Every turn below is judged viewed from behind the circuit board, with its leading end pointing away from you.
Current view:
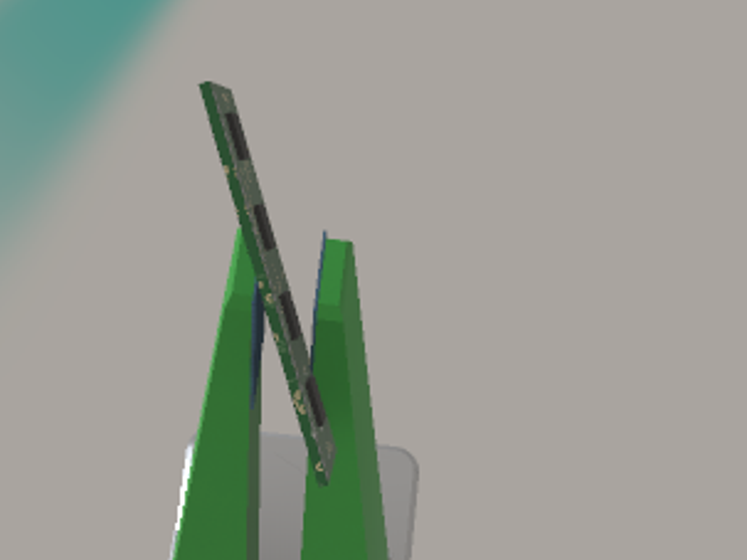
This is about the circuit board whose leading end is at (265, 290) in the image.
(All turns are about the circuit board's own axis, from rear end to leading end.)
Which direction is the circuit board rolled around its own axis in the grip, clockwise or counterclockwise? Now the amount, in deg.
22° clockwise
